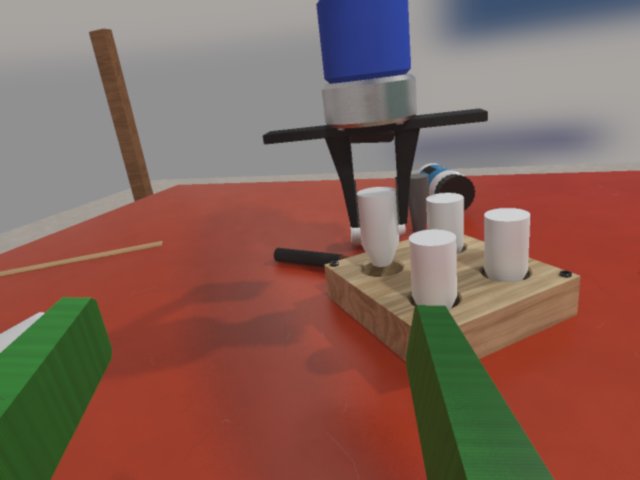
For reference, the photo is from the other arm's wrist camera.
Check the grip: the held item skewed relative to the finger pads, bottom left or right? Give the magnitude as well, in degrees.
0°
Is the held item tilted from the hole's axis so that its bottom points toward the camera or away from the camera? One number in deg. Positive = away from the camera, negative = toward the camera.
0
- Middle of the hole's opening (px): (381, 267)
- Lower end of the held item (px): (381, 262)
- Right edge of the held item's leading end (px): (391, 262)
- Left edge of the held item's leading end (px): (372, 263)
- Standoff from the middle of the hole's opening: 3.1 mm
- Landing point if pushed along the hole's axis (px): (382, 267)
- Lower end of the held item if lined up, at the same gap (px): (381, 263)
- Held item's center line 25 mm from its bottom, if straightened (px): (379, 228)
